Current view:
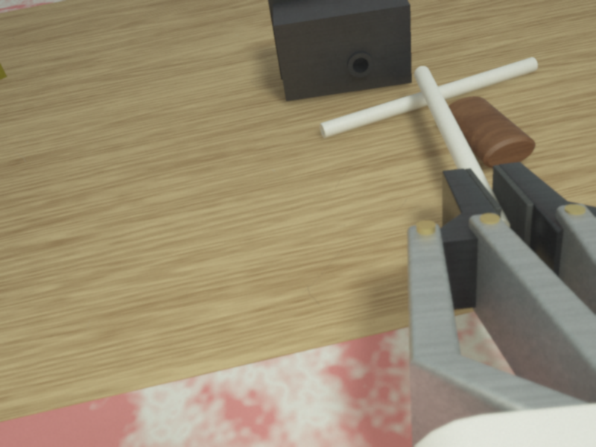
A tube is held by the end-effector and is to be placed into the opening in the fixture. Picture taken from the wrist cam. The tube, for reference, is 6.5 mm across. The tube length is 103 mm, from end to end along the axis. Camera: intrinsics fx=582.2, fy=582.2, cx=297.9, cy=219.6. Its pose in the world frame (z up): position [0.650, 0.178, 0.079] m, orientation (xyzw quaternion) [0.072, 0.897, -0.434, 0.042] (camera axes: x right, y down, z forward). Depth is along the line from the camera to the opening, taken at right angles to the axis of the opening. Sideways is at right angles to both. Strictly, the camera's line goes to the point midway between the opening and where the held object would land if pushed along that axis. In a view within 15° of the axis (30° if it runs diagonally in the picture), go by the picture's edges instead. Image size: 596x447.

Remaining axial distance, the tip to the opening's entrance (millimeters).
16 mm

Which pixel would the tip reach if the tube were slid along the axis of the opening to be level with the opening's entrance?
[413, 57]

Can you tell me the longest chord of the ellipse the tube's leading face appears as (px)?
16 px

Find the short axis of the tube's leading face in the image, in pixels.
14 px

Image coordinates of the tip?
[421, 73]

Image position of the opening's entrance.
[360, 65]

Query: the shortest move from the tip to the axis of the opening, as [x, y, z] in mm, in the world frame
[23.5, -1.2, 0.1]

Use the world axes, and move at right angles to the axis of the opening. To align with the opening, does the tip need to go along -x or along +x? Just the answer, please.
+x

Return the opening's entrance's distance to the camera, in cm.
26.8 cm

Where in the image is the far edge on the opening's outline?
[363, 72]

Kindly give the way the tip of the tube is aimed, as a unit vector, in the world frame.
[-0.05, -1.00, 0.00]

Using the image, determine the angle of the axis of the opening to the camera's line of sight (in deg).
25°

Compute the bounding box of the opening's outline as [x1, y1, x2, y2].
[352, 57, 368, 72]

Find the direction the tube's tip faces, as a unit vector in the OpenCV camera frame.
[-0.04, -0.62, 0.78]

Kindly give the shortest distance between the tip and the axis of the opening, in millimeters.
24 mm
